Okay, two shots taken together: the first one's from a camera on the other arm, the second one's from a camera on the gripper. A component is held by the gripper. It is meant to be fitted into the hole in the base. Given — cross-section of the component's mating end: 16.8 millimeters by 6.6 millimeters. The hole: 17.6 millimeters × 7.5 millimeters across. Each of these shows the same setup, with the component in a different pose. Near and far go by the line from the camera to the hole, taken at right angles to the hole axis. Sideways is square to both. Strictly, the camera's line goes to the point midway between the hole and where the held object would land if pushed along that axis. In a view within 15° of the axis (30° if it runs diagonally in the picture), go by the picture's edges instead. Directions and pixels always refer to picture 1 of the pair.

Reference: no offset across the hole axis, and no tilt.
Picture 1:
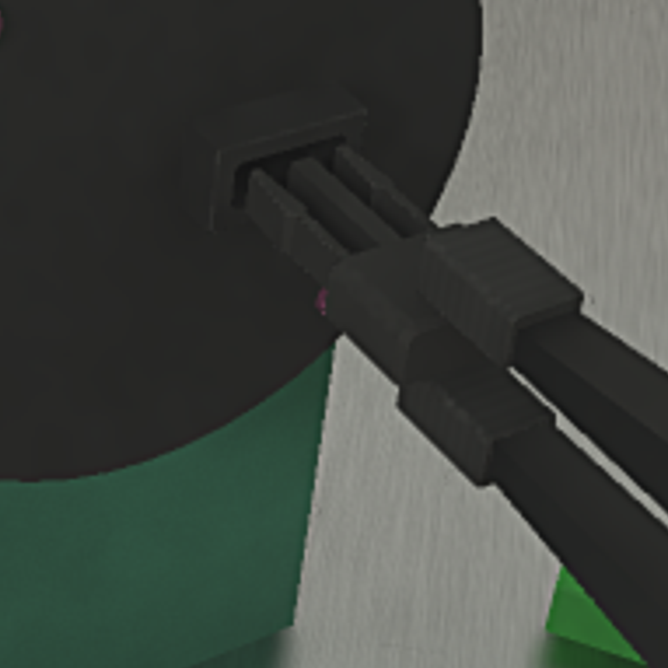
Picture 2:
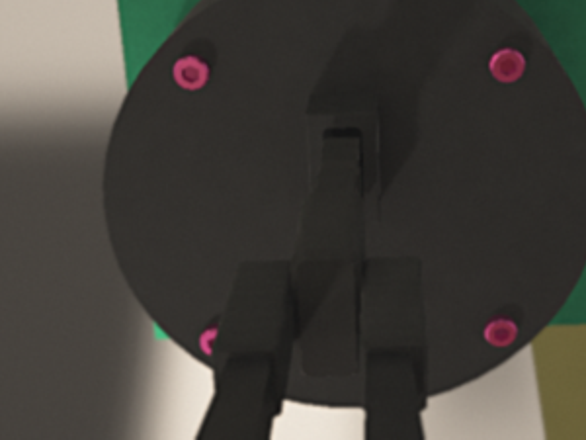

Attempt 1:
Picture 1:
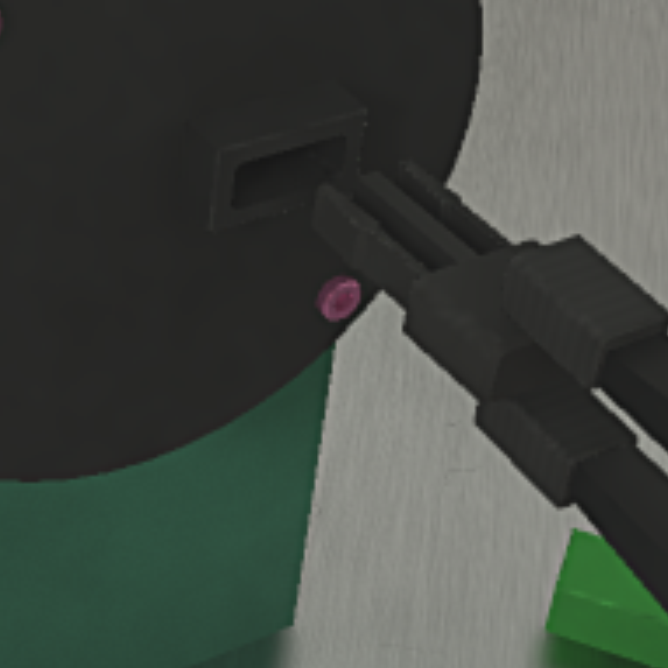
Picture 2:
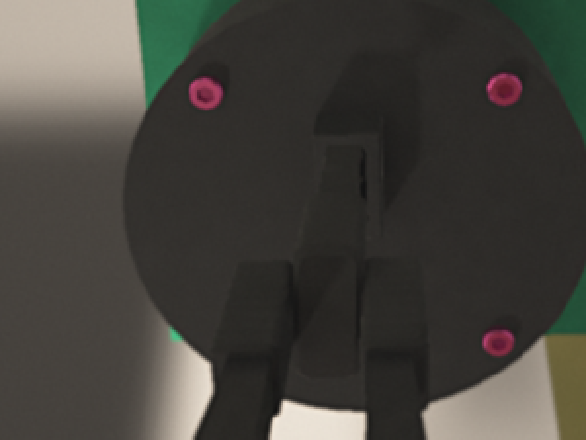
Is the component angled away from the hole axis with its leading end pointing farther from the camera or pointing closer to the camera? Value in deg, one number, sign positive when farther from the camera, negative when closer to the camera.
-3
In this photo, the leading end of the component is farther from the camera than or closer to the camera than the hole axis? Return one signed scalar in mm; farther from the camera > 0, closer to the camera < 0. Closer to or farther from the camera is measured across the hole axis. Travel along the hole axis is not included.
+4
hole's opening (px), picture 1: (289, 172)
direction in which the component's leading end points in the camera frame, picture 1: [-0.51, -0.49, 0.71]
